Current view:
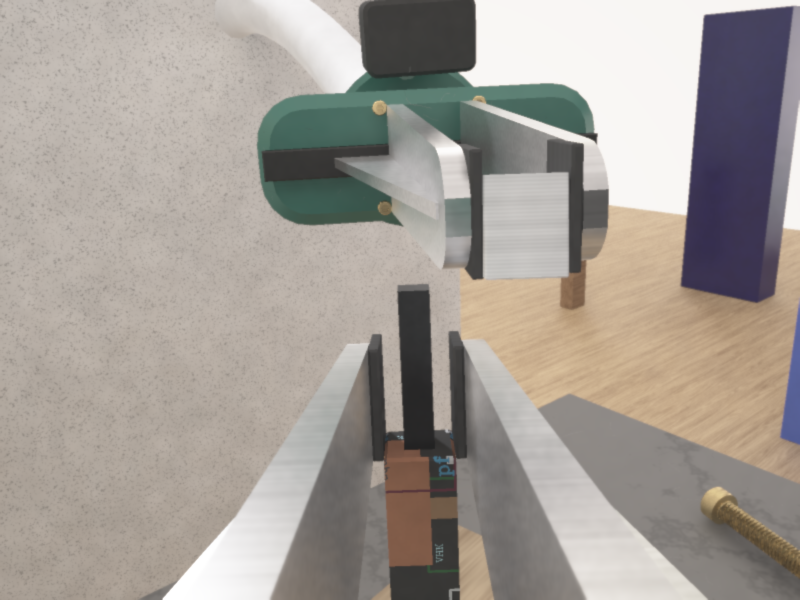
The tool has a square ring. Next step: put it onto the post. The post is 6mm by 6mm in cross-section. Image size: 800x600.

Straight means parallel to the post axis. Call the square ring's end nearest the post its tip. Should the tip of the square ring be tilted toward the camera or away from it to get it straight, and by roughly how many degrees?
Away from the camera, 6°
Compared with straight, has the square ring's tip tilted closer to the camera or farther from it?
Closer to the camera.
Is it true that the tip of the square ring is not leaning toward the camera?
No
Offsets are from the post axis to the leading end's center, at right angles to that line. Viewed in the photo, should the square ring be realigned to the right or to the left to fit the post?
Left
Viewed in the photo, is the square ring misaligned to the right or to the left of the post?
Right
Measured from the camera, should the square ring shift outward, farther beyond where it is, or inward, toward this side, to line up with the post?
Outward
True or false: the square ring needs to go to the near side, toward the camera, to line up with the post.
False
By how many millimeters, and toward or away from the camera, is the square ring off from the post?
6.7 mm toward the camera.
